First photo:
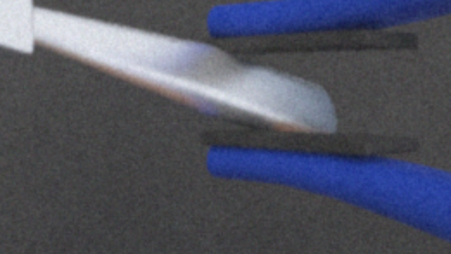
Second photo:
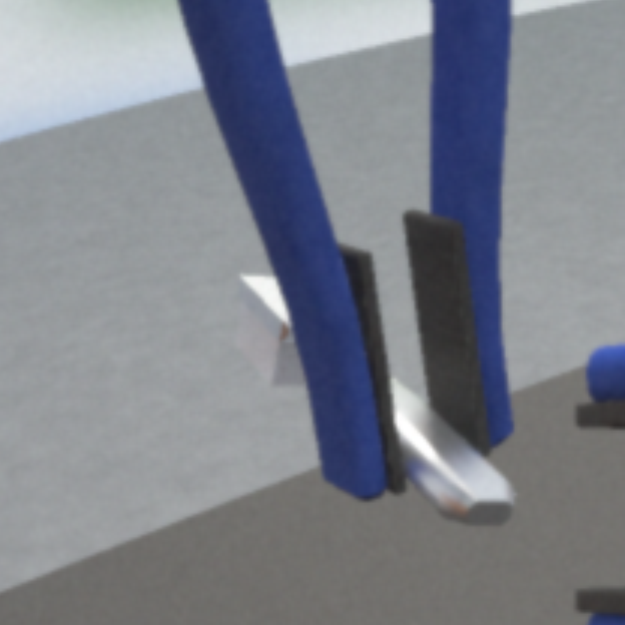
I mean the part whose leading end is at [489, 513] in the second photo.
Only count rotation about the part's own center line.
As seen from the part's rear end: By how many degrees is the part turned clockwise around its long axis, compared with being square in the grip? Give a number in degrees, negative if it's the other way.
-18
